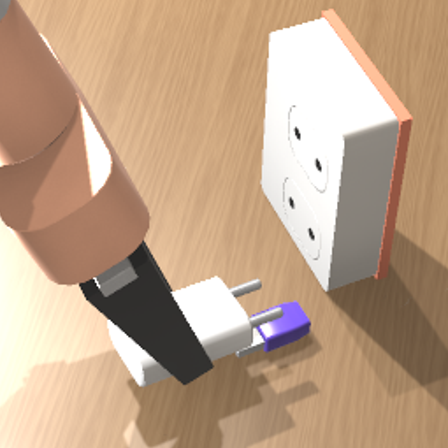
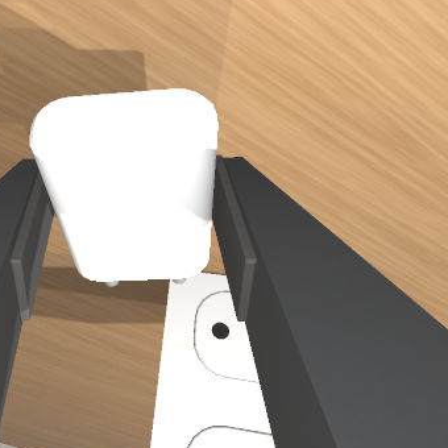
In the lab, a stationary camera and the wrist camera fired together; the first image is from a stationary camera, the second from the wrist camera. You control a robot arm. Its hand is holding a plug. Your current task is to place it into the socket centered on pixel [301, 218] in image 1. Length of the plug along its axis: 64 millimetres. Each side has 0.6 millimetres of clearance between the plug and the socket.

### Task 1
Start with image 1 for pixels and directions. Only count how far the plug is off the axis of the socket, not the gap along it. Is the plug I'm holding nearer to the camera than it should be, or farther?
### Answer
It's nearer than it should be.
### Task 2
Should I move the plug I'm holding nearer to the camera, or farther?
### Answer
I should move it farther.
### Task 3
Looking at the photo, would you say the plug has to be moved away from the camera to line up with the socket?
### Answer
Yes
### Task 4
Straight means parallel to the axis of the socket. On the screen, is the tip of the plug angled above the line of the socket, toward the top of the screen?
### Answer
Yes
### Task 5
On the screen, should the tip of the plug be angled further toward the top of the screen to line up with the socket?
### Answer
No
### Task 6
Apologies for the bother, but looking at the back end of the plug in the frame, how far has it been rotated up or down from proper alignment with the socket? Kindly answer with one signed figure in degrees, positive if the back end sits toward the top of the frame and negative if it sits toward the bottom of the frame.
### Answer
-2°
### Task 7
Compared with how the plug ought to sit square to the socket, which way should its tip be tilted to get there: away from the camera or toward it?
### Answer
Toward it
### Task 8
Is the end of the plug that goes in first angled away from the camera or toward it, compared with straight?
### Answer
away
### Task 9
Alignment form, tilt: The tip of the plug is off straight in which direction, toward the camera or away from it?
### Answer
The tip is off straight by 2° away from the camera.
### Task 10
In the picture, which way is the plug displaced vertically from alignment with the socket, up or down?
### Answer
Down
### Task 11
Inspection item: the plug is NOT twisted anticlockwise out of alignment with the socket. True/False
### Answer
False
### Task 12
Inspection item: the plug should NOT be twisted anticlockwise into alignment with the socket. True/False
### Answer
True
